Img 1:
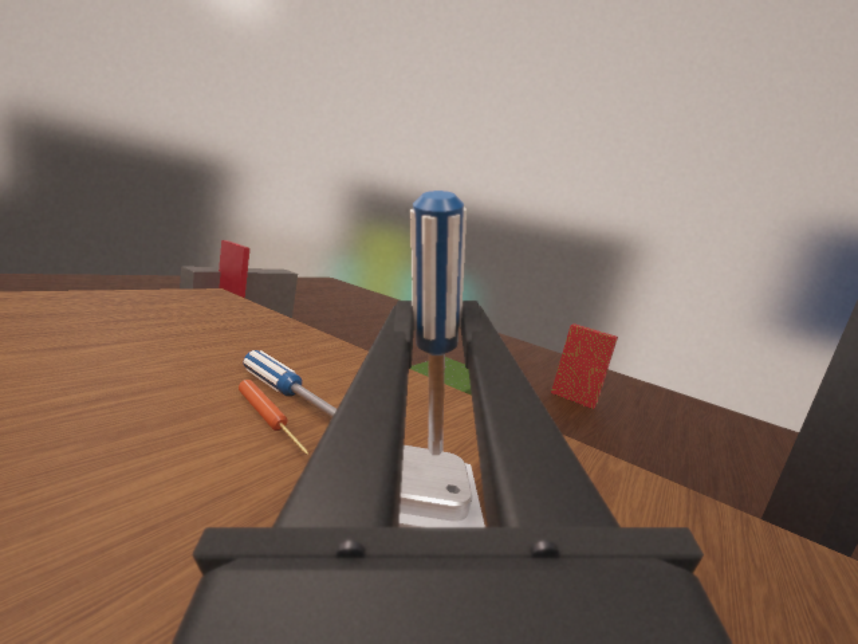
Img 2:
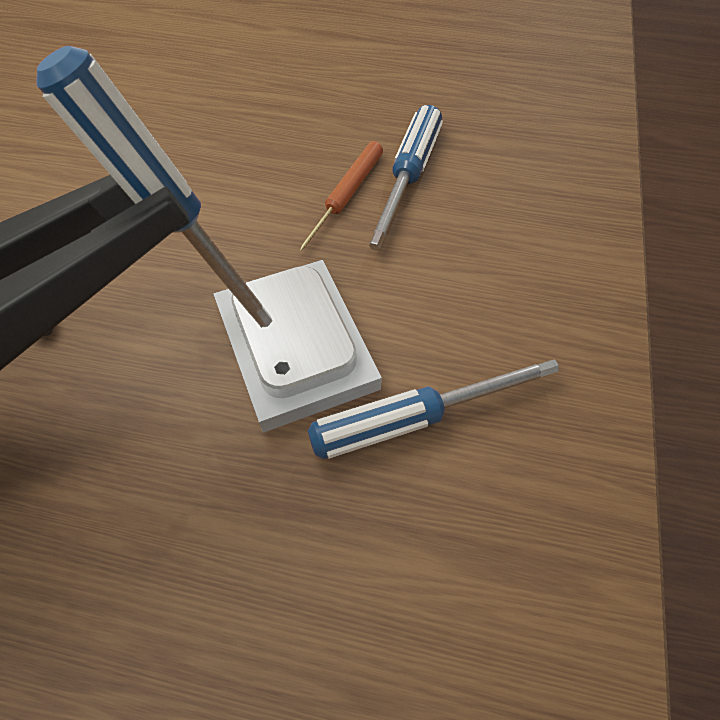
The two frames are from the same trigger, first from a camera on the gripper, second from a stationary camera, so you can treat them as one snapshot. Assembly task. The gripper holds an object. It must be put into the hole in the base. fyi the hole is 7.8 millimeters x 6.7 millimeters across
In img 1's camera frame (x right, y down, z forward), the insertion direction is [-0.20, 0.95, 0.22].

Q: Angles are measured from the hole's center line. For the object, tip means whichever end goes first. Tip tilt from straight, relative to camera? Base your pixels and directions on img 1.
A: 20° away from the camera.
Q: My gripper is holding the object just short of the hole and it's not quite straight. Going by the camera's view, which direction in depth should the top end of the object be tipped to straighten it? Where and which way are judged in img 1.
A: Away from the camera
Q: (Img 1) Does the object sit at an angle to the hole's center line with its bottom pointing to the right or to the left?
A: right
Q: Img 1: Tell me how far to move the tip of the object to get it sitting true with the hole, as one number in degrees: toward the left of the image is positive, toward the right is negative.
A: 8°
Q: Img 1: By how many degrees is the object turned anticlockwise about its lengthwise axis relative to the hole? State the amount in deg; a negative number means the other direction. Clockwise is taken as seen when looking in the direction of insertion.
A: 0
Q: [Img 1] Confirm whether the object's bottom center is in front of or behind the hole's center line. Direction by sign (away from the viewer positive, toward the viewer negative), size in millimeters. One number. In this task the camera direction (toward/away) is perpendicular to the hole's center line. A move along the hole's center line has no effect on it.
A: -3.2
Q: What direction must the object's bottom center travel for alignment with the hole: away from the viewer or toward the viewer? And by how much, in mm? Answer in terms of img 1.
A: away, 3.2 mm
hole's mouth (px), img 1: (452, 489)
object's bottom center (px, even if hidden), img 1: (435, 451)
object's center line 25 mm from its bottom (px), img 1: (436, 412)
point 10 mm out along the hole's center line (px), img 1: (457, 471)
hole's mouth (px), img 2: (282, 368)
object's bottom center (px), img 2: (266, 322)
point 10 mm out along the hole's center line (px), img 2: (279, 356)
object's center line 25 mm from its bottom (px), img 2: (236, 285)
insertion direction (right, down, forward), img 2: [0.00, 0.53, 0.85]
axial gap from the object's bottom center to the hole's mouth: 19.3 mm
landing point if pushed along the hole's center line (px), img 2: (272, 346)
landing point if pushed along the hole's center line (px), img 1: (427, 485)
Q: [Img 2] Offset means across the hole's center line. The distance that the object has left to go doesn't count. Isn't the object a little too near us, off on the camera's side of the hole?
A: No
